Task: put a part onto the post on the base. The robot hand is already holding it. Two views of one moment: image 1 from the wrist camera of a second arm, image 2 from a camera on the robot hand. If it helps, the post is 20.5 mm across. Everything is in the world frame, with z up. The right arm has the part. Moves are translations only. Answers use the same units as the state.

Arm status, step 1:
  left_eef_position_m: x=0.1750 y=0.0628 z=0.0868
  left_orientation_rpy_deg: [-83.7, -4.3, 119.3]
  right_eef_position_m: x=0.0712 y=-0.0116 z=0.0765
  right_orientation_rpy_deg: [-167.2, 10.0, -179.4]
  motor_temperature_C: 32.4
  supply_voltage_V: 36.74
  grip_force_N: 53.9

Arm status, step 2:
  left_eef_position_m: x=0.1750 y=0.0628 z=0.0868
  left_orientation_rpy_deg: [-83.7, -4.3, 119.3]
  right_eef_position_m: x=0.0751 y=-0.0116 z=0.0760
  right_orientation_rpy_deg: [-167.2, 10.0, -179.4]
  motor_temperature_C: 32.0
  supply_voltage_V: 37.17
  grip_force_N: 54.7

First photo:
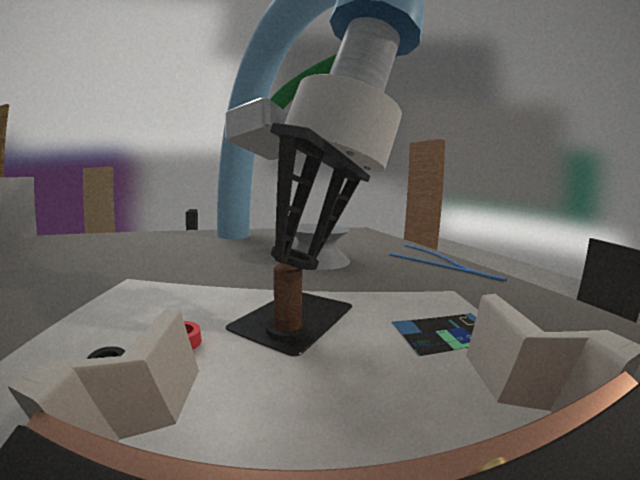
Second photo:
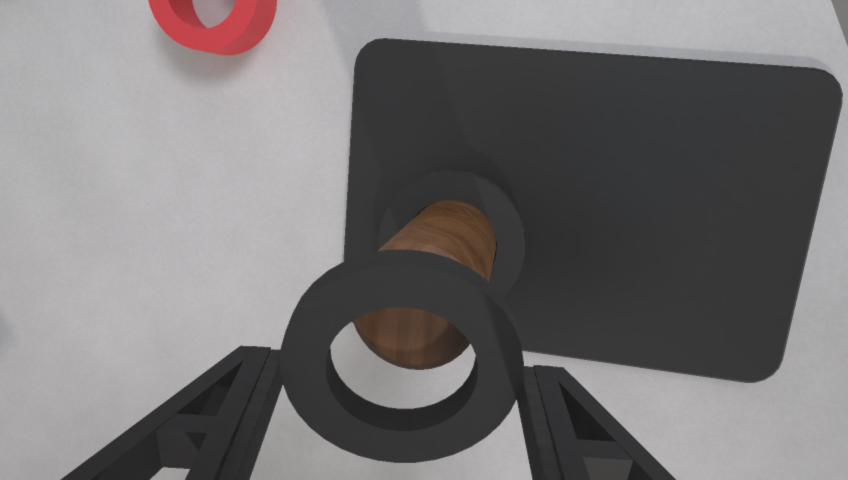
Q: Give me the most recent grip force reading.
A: 54.7 N
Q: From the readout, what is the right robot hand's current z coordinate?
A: 0.0760
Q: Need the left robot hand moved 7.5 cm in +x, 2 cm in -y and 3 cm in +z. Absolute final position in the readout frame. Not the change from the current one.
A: x=0.2500 y=0.0428 z=0.1168
